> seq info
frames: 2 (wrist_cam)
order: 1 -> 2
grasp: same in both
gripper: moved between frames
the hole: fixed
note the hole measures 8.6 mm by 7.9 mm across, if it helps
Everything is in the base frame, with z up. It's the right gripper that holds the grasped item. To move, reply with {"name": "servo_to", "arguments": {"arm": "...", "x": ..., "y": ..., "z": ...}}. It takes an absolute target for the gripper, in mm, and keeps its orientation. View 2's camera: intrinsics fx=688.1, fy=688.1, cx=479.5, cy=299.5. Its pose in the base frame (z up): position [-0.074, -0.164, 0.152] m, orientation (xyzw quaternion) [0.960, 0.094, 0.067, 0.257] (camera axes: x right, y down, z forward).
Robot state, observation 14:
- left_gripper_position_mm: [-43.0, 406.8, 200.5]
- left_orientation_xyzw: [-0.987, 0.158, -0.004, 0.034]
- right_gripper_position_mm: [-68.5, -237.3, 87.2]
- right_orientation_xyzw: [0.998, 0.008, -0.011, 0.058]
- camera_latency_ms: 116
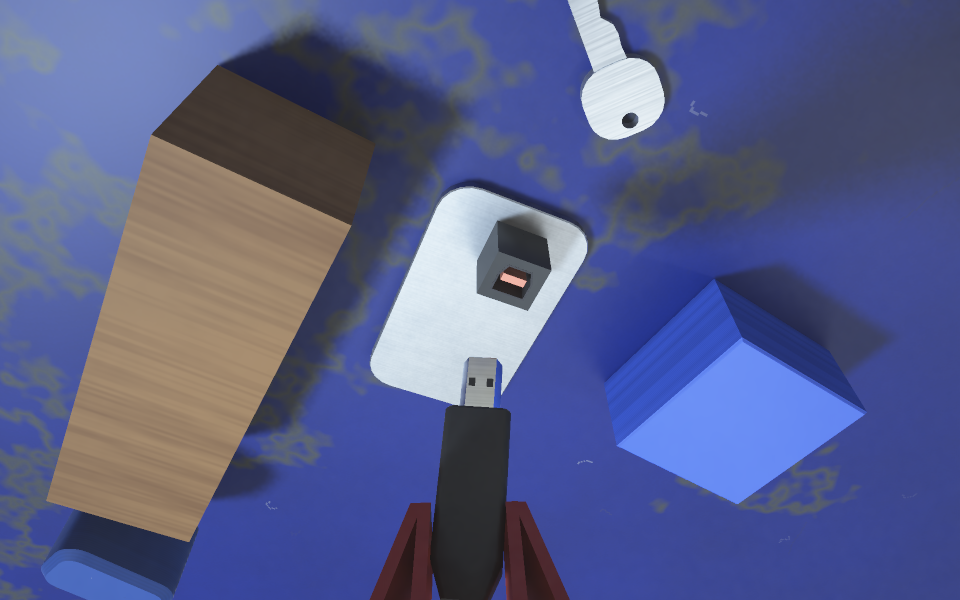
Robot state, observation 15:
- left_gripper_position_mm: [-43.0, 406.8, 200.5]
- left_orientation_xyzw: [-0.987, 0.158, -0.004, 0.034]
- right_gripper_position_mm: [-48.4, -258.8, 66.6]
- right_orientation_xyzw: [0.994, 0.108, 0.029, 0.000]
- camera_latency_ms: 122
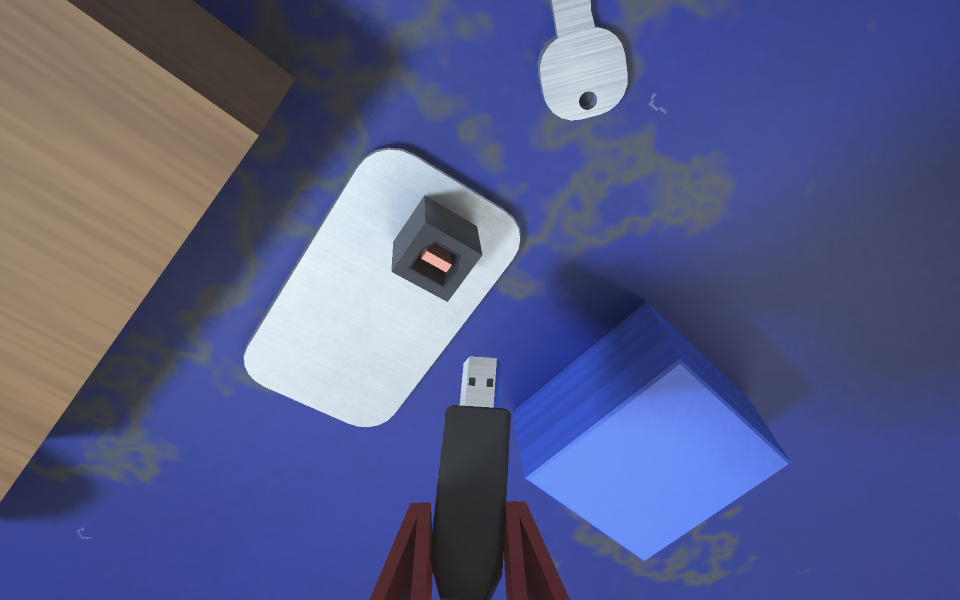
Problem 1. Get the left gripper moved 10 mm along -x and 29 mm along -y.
{"name": "servo_to", "arguments": {"arm": "left", "x": -53.0, "y": 377.8, "z": 200.5}}
